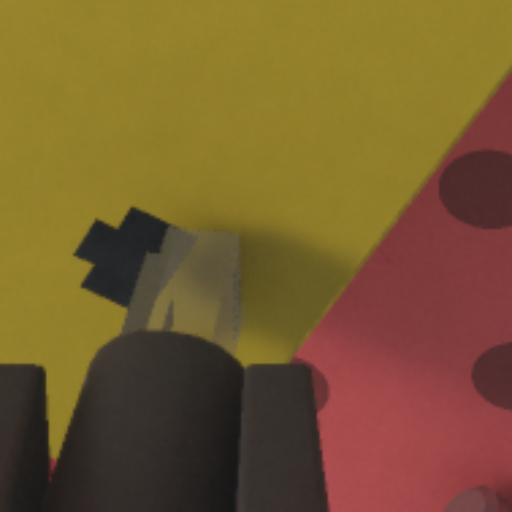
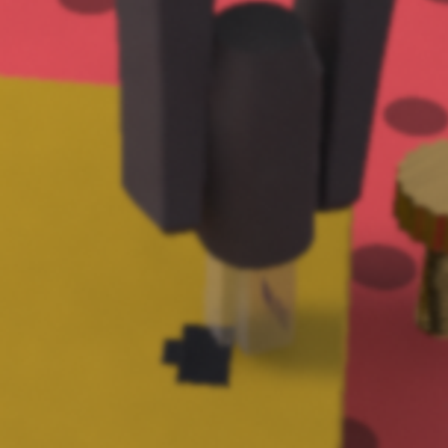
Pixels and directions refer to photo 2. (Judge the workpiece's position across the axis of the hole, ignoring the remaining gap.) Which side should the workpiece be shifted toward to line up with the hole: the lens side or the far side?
the lens side
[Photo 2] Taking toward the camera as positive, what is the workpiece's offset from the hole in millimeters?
-4.0 mm
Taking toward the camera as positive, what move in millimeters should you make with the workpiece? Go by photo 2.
4.0 mm
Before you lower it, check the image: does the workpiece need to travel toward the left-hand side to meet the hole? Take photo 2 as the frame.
Yes
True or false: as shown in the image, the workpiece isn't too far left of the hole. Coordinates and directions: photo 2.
True
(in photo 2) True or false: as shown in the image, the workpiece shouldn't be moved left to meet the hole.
False
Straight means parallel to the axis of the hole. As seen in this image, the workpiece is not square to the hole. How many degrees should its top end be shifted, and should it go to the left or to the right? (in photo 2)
2.2 degrees, to the right
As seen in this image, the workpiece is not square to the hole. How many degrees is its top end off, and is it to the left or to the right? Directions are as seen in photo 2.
2.2 degrees, to the left
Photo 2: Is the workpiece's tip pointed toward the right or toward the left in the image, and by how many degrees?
Toward the right, 2.2°
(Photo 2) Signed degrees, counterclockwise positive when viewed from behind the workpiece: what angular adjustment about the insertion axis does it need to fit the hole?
-28.6
